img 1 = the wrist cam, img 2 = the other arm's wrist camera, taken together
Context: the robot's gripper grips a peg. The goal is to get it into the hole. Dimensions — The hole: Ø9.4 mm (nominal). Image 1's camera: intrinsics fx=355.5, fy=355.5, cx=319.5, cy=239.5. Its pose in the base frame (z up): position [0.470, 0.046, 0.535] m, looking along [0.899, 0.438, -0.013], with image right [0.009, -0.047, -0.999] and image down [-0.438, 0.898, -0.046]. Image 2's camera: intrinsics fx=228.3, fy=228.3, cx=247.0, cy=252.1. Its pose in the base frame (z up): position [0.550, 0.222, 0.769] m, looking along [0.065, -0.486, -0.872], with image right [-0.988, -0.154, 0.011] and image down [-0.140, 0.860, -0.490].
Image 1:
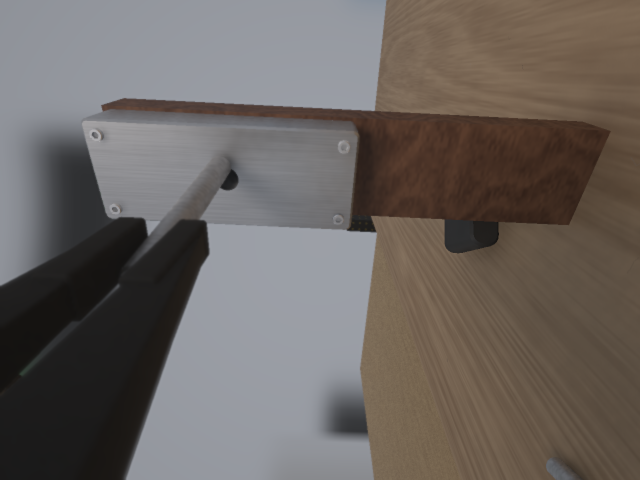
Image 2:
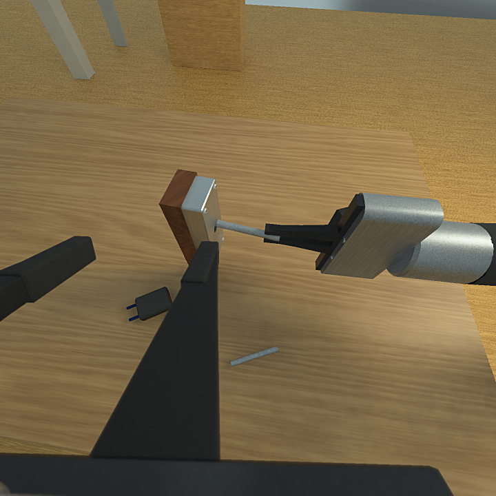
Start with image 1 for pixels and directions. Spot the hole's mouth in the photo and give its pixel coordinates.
(226, 179)
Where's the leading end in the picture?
(220, 165)
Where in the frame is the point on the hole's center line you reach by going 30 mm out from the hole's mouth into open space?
(203, 212)
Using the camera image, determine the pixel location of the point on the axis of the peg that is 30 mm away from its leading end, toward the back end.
(194, 201)
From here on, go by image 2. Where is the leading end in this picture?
(217, 223)
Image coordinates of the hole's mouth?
(215, 228)
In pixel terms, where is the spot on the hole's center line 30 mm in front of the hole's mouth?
(243, 233)
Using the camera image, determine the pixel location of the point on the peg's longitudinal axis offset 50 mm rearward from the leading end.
(262, 233)
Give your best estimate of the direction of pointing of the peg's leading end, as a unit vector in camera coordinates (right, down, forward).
[-0.96, -0.24, 0.14]
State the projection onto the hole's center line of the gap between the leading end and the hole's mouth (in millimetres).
0.3 mm
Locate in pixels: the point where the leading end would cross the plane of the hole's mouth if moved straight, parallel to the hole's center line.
(216, 223)
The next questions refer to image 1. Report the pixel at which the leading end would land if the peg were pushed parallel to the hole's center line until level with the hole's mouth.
(220, 165)
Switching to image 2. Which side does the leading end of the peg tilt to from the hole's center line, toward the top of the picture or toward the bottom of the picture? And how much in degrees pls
up, 2°
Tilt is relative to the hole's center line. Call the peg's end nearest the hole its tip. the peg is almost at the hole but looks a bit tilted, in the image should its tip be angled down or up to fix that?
its tip should be angled down.
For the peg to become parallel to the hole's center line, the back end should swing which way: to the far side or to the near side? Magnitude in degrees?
far side, 3°
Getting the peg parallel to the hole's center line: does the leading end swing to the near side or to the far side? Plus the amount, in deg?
near side, 3°
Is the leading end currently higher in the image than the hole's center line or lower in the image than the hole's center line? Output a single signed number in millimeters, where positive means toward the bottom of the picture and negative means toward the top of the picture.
-5.3
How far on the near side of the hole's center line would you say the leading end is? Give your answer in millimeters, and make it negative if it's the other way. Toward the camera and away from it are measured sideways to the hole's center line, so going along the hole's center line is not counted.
-1.7
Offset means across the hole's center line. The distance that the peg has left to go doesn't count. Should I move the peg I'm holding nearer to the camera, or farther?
I should move it nearer.
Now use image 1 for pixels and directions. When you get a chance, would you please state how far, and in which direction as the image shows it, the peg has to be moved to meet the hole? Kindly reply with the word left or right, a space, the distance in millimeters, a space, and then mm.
right 1.3 mm
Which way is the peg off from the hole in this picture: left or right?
left
